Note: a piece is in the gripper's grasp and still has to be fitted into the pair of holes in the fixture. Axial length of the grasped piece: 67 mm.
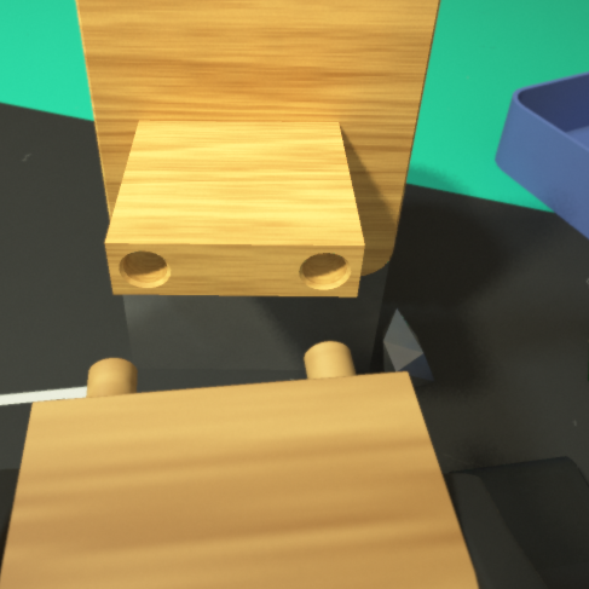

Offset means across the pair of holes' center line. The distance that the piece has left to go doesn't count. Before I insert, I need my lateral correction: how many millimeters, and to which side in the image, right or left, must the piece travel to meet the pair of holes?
2 mm, right
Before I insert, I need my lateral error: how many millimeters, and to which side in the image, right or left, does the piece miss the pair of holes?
2 mm, left
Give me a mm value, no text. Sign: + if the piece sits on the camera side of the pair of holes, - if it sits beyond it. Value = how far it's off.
2
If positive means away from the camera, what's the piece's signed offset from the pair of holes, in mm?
-2 mm
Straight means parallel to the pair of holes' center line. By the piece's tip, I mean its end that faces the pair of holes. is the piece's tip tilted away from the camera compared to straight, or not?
no
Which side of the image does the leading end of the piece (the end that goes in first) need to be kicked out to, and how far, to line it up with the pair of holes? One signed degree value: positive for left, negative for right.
-6°
